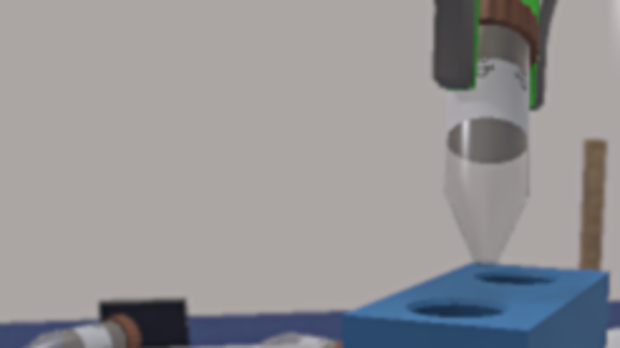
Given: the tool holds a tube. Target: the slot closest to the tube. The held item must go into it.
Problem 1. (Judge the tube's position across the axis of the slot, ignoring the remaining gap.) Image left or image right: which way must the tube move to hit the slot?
Image left

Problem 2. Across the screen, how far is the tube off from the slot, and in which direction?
6 mm to the right

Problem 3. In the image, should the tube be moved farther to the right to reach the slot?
No

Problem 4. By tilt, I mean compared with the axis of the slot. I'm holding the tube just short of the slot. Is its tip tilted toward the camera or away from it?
Toward the camera.

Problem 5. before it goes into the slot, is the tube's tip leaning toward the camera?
yes

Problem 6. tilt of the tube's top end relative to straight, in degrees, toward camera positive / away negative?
-34°
